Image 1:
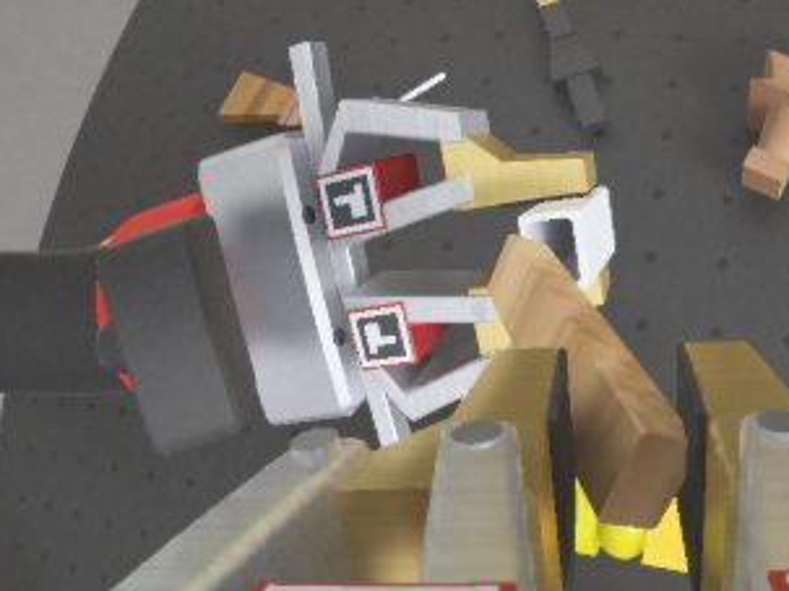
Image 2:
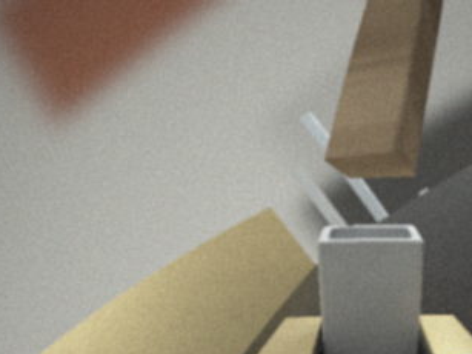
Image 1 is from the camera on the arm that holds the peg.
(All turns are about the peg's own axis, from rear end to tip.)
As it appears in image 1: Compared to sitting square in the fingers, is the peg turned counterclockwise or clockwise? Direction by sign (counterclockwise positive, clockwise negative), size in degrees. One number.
-28

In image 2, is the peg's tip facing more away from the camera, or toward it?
Toward

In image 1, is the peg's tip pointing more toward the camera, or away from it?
Away

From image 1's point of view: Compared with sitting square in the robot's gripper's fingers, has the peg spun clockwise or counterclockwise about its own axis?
Clockwise

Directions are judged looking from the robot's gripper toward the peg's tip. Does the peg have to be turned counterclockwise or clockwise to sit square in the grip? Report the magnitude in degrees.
28° counterclockwise

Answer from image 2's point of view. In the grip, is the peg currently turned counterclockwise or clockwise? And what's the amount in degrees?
28° counterclockwise
